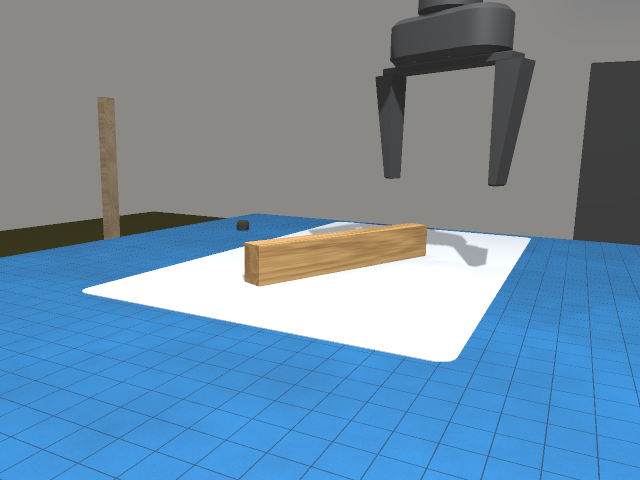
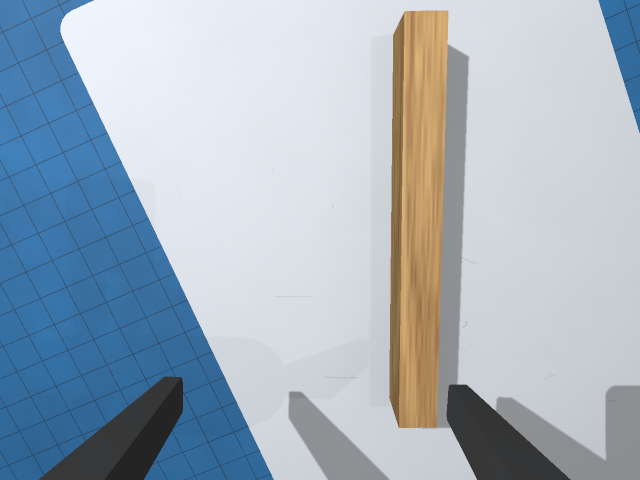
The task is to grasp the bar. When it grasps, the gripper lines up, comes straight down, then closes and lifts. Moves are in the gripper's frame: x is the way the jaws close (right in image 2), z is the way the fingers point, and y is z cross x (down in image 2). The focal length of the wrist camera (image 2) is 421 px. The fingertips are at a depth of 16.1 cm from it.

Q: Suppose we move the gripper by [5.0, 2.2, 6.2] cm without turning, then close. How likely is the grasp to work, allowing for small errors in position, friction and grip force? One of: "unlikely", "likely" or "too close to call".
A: likely
